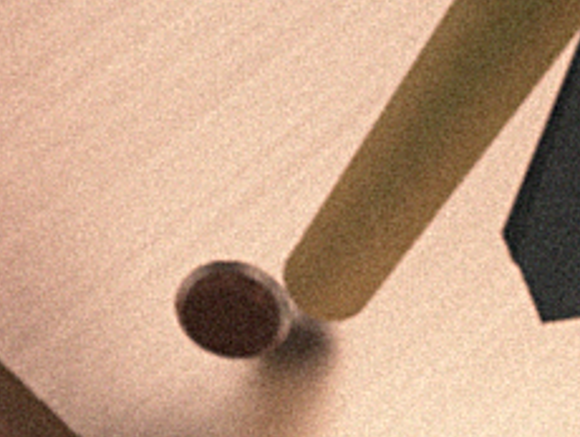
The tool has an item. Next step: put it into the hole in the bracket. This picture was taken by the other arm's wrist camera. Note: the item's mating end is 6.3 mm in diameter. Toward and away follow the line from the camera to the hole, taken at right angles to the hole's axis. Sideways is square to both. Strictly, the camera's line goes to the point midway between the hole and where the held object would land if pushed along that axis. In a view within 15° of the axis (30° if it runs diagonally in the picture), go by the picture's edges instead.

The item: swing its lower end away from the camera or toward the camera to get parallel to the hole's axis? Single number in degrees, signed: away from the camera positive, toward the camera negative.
-1.5
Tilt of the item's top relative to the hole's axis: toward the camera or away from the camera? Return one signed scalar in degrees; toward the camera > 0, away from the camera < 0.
1.5
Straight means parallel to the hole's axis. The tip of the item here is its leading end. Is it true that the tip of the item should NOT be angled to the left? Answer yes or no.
yes
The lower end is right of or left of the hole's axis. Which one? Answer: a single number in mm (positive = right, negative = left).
5.2
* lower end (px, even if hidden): (323, 286)
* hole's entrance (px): (233, 309)
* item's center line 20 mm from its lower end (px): (432, 132)
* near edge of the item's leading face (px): (312, 312)
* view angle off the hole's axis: 32.4 degrees
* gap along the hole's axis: 3.9 mm
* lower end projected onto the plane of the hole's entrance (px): (310, 314)
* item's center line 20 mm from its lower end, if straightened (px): (402, 113)
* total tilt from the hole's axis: 6.0 degrees
